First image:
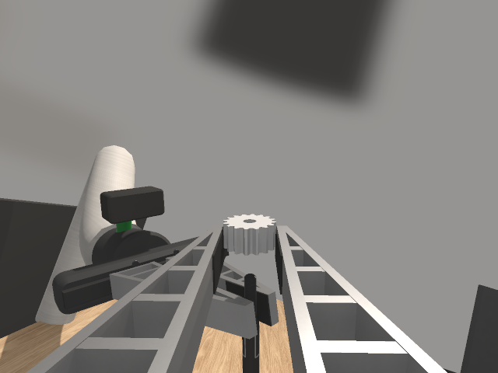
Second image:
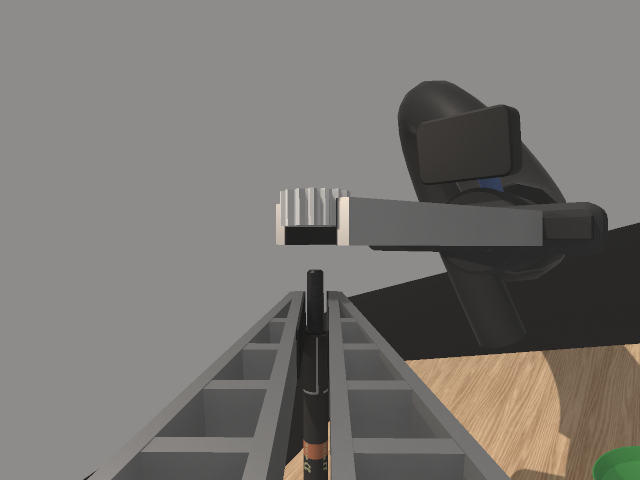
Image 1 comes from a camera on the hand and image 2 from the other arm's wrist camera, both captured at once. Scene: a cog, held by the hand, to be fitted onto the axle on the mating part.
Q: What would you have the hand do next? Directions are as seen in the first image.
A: It's lined up and straight, so push it straight on.
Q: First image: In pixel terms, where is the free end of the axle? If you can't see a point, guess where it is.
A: [250, 275]
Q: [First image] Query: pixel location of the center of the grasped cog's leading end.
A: [249, 245]
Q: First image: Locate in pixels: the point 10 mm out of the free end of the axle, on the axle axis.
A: [250, 256]
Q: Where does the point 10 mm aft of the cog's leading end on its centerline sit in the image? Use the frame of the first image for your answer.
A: [249, 225]
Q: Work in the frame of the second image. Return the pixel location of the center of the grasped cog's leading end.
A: [315, 226]
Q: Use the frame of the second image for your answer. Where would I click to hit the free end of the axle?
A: [315, 269]
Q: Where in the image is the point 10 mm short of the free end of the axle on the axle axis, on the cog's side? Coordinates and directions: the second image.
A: [315, 241]
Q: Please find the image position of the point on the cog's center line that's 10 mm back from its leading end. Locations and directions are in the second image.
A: [315, 197]
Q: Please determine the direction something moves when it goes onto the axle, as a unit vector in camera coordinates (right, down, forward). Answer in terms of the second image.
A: [0.00, 1.00, 0.00]
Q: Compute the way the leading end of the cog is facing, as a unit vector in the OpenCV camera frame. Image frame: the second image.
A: [0.01, 1.00, 0.00]
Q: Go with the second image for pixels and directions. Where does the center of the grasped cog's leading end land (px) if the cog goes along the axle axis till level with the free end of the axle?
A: [315, 269]
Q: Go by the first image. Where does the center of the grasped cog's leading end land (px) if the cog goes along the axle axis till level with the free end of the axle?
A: [250, 275]
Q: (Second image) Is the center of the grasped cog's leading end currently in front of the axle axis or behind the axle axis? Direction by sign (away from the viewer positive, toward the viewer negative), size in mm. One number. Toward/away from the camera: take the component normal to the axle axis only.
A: -0.1
